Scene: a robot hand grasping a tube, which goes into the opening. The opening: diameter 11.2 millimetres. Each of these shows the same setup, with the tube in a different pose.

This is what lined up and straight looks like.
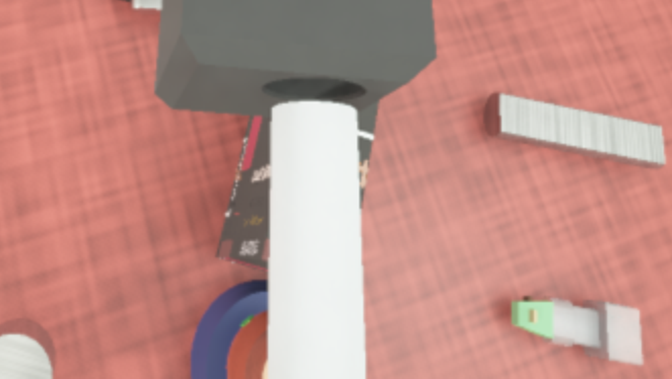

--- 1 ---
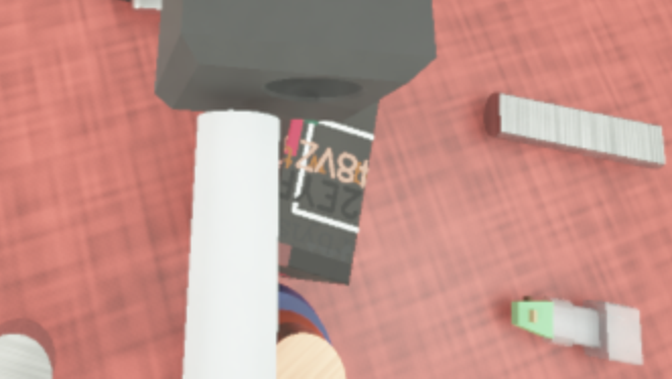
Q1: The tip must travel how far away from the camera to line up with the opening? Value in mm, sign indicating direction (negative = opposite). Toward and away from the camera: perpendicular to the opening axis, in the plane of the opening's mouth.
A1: -3.8
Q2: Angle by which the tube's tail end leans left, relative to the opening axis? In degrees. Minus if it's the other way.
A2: 0
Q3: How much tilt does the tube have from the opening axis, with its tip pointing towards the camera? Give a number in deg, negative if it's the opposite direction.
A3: 0
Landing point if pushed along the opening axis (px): (239, 95)

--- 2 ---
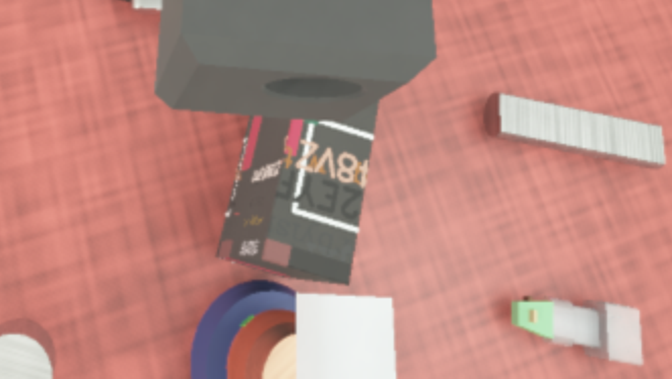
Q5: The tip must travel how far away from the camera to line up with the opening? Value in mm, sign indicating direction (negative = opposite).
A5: 0.7
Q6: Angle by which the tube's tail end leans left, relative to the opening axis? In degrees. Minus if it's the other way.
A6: 0
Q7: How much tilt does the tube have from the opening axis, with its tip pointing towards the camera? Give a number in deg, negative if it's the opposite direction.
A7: 0
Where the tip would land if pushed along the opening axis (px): (338, 89)

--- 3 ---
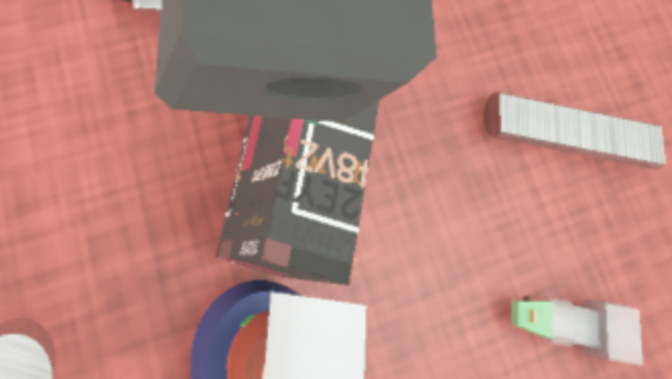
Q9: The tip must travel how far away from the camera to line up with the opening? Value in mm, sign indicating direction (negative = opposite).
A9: 0.4
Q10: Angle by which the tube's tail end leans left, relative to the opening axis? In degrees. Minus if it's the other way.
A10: 4
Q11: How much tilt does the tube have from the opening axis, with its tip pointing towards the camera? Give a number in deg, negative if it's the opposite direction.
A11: -1
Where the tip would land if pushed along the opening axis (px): (315, 89)

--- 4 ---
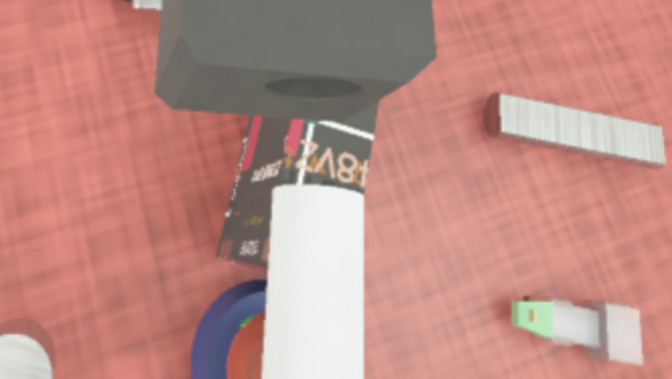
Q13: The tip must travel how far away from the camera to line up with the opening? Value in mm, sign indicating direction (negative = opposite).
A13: 1.5
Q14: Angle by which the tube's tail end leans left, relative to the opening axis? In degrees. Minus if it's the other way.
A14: 3
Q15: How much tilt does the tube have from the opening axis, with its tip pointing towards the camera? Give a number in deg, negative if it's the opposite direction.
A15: -3
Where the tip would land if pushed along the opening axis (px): (316, 87)

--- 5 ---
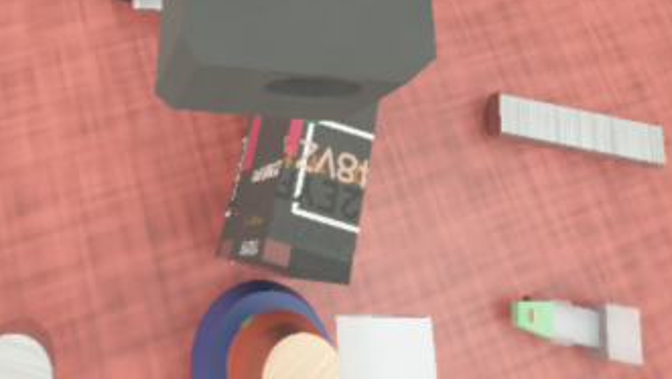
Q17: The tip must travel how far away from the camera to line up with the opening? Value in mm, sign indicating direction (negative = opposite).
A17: -2.7
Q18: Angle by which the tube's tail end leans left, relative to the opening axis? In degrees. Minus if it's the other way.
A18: -2
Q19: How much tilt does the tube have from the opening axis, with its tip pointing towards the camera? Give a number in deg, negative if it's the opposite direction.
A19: 1
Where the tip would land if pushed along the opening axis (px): (372, 96)
